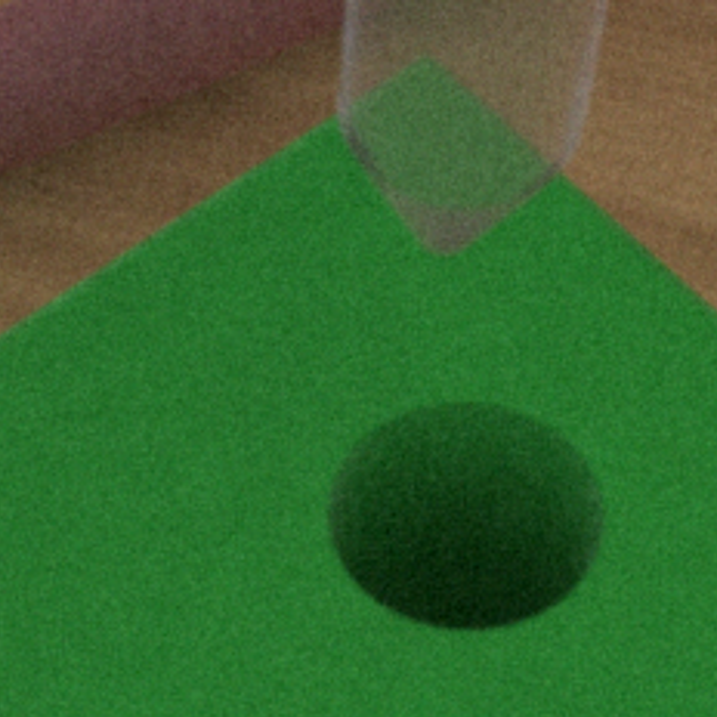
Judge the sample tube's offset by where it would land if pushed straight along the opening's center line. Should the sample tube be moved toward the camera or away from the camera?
away from the camera

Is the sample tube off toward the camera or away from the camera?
toward the camera

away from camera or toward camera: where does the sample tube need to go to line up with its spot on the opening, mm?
away from camera, 0.9 mm

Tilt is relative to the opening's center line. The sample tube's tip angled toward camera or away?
away

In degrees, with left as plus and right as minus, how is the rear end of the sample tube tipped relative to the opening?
-2°

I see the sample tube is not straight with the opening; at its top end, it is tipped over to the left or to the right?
It is tipped to the right.

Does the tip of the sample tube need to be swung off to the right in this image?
Yes.

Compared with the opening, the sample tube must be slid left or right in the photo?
Right

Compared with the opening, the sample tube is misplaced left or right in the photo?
Left

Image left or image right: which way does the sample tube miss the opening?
Image left
